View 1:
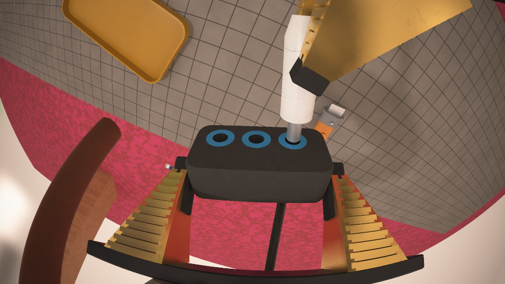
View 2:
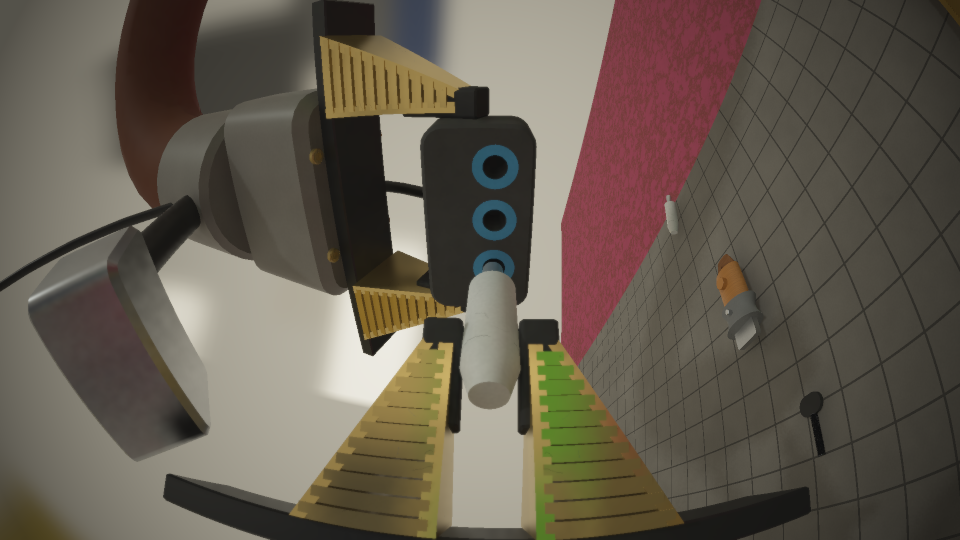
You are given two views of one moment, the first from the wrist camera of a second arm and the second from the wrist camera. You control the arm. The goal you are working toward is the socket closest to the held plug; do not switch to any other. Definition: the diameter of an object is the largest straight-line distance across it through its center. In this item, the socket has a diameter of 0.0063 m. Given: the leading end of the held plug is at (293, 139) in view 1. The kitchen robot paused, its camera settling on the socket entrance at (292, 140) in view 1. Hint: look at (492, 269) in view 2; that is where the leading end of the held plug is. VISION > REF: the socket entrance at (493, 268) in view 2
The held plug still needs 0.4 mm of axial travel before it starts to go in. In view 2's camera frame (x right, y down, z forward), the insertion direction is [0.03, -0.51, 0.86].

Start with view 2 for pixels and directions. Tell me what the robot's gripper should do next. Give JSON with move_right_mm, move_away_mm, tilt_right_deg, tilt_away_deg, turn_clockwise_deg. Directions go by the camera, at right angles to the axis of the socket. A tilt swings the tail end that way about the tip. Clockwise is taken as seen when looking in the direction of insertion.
{"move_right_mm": 0.3, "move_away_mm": -0.1, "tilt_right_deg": 0, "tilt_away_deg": 1, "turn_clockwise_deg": 0}

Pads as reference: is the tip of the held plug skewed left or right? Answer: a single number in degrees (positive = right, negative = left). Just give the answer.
0
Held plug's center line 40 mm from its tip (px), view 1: (303, 33)
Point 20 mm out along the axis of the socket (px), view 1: (299, 93)
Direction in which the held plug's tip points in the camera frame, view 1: [0.01, 0.79, 0.61]
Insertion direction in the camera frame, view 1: [0.00, 0.80, 0.60]
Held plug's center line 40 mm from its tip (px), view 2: (489, 373)
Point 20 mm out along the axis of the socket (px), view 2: (493, 311)
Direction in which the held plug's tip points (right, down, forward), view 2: [0.04, -0.50, 0.87]
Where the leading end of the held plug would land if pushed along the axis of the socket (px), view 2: (492, 268)
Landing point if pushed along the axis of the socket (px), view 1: (292, 140)
